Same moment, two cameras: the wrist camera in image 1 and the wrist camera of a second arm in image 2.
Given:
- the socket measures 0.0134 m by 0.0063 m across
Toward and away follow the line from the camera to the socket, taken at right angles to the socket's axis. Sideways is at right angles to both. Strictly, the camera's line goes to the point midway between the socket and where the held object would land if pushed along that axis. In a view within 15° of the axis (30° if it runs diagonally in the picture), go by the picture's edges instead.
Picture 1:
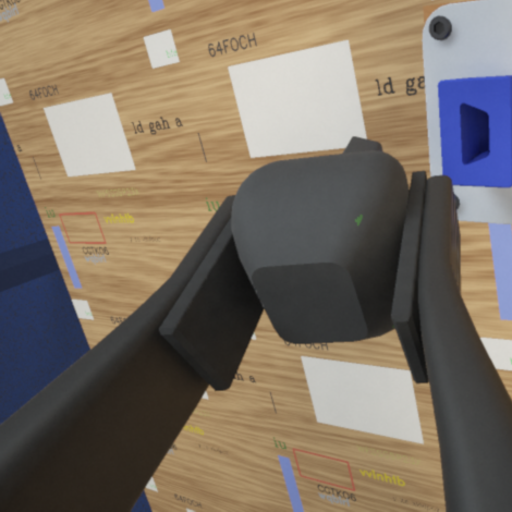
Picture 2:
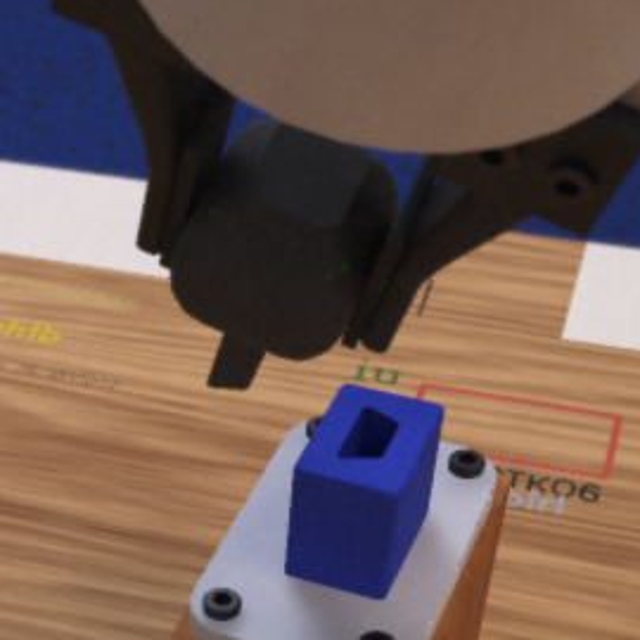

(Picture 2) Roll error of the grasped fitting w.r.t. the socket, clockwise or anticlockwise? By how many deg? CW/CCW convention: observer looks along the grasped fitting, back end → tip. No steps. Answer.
Anticlockwise, 2°
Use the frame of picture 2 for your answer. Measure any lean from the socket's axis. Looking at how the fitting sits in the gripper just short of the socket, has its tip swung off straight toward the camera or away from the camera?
Its tip has swung 19° away from the camera.
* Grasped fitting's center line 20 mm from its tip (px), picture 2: (271, 274)
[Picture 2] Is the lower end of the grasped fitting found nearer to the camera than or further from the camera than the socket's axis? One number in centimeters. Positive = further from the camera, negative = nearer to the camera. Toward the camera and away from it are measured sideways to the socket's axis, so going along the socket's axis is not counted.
0.1
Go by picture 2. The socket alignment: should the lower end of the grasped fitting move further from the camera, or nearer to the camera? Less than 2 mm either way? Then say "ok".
ok
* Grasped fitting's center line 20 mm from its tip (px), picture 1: (349, 216)
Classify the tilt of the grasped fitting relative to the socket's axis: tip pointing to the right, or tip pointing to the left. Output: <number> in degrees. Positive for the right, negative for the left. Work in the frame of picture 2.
-11
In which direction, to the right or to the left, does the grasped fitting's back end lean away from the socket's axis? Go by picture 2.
Right
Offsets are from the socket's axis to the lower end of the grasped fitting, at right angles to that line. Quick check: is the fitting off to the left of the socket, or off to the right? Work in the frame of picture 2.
It's off to the left.
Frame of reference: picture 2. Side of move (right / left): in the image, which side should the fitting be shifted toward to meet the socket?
Right
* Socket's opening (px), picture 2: (370, 435)
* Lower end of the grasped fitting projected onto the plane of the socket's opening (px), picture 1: (395, 152)
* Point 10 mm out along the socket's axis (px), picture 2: (377, 378)
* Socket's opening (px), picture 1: (475, 134)
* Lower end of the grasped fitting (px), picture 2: (239, 361)
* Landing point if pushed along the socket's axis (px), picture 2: (236, 421)
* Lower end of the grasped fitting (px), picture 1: (372, 162)
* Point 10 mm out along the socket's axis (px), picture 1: (460, 142)
